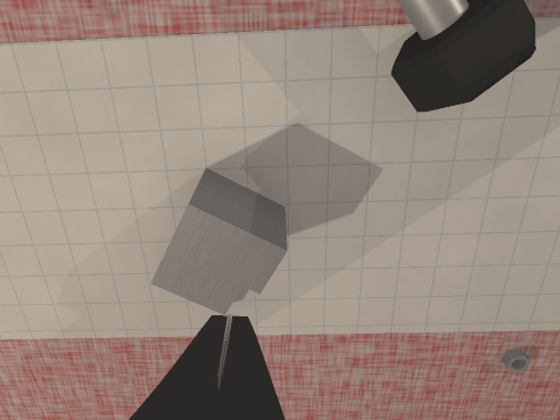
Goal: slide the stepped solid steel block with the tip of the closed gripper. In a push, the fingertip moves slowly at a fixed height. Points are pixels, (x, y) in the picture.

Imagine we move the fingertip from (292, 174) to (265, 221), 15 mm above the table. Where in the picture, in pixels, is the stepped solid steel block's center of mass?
(223, 239)

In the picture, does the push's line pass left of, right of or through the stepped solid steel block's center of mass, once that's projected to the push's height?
Right of it

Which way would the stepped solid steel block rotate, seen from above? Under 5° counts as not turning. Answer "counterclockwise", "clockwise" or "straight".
clockwise
